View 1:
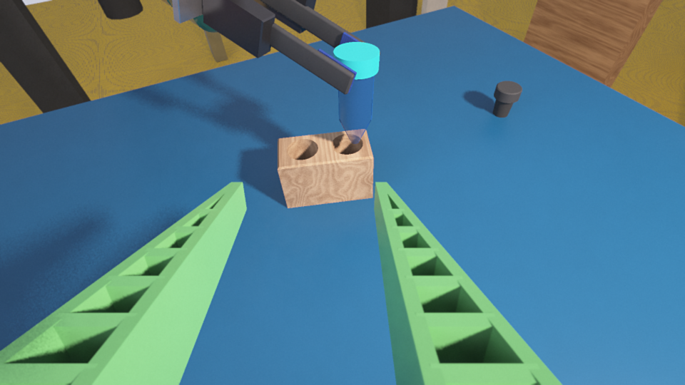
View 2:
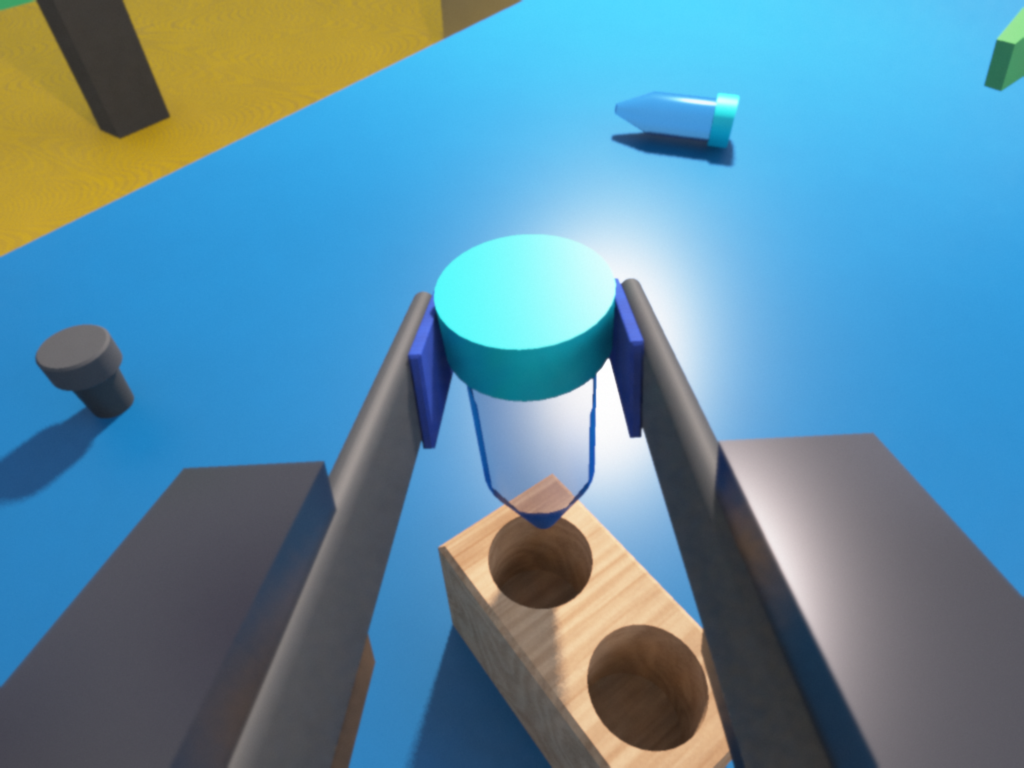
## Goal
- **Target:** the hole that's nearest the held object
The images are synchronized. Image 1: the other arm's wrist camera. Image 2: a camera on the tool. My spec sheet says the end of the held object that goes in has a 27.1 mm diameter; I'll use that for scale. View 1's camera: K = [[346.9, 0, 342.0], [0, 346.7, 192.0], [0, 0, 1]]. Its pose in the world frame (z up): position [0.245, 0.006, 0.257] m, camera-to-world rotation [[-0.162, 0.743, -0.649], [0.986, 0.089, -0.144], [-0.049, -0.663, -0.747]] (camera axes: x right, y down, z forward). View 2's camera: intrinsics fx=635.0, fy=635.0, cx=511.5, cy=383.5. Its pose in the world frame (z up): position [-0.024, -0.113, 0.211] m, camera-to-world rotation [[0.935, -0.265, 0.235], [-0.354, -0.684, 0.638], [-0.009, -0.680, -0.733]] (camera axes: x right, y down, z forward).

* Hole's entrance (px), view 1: [347, 143]
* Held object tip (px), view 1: [354, 141]
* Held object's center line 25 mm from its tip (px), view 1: [355, 116]
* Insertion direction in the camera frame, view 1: [0.05, 0.66, 0.75]
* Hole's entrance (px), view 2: [540, 558]
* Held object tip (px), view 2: [543, 518]
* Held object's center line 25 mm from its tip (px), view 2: [538, 463]
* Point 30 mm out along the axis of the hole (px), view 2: [543, 496]
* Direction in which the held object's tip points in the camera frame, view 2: [0.08, 0.68, 0.73]
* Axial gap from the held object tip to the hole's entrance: 6.5 mm
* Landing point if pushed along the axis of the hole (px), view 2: [542, 530]
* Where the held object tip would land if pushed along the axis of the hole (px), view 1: [355, 147]

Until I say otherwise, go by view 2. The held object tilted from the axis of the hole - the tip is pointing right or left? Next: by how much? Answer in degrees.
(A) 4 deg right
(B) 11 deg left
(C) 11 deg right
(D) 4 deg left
A

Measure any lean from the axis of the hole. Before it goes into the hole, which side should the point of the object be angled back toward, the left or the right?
It should be angled back toward the left.

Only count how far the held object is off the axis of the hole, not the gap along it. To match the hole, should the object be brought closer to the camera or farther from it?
Closer
